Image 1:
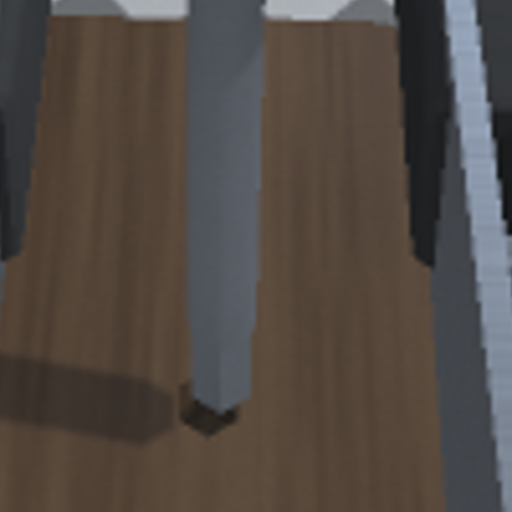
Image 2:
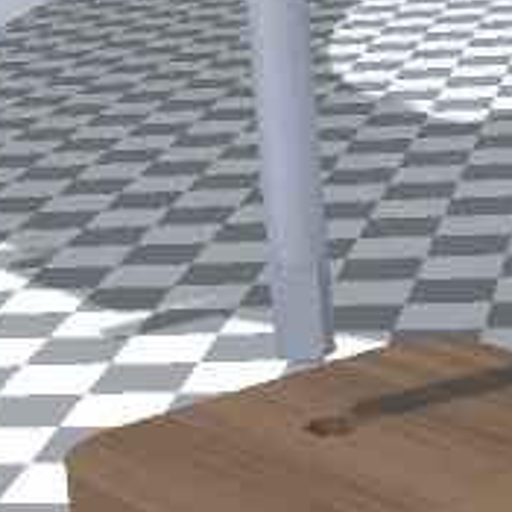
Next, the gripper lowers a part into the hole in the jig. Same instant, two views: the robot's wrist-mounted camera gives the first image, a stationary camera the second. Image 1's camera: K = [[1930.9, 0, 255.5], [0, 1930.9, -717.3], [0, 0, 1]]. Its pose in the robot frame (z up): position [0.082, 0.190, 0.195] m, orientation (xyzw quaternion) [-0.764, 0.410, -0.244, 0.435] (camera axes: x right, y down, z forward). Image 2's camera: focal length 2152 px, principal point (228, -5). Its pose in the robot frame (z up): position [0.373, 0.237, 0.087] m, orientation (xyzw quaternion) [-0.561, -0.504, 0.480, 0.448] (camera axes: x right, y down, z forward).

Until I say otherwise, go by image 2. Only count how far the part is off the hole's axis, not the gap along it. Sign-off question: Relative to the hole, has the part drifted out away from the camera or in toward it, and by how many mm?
Out away from the camera, 1.1 mm
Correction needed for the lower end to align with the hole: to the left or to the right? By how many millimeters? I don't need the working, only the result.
right, 2.2 mm
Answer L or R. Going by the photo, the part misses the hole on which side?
L
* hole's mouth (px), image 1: (208, 402)
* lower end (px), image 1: (221, 382)
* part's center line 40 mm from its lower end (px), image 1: (225, 92)
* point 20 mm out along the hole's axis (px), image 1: (209, 272)
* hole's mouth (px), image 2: (334, 425)
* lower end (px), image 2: (306, 356)
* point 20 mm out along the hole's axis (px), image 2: (318, 228)
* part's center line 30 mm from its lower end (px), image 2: (281, 56)
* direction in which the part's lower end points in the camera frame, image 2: [0.09, 0.99, 0.14]
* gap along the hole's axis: 7.0 mm
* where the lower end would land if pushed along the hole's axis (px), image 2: (312, 423)
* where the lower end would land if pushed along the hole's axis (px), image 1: (220, 426)
